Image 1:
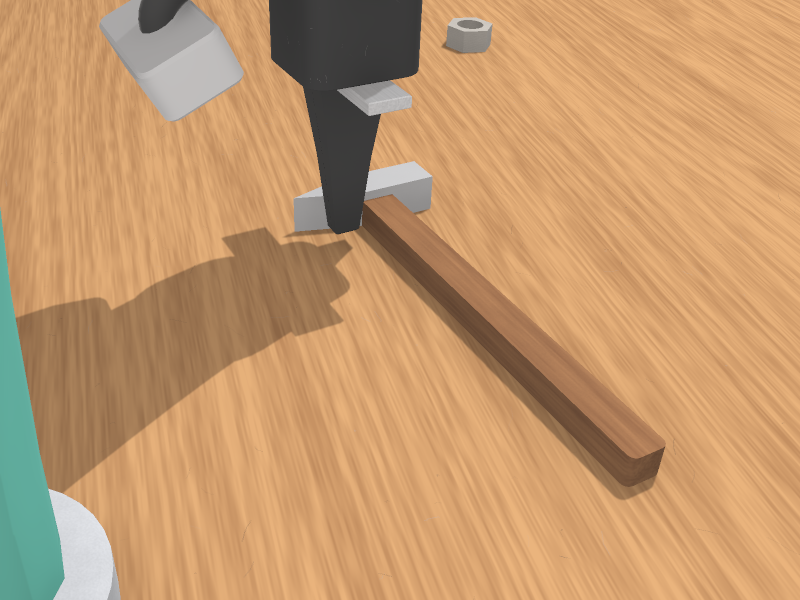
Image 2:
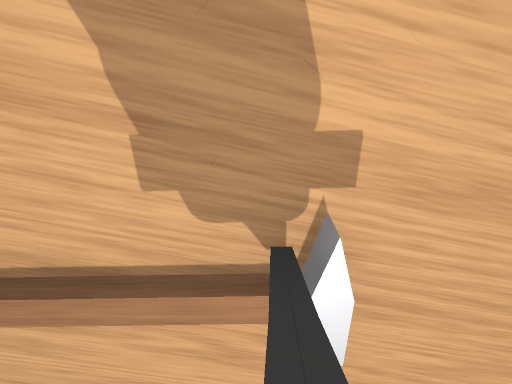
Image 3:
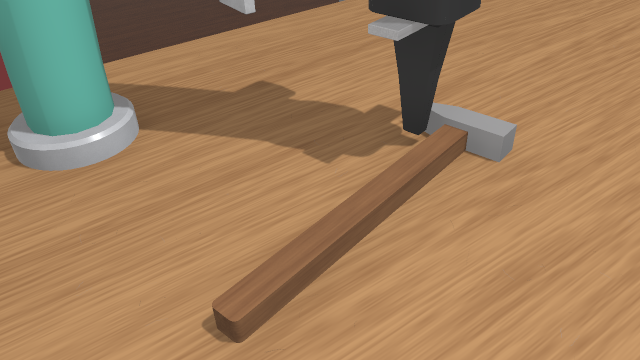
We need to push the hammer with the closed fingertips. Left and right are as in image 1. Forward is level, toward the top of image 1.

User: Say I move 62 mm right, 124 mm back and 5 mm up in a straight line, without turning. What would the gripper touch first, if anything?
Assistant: Nothing
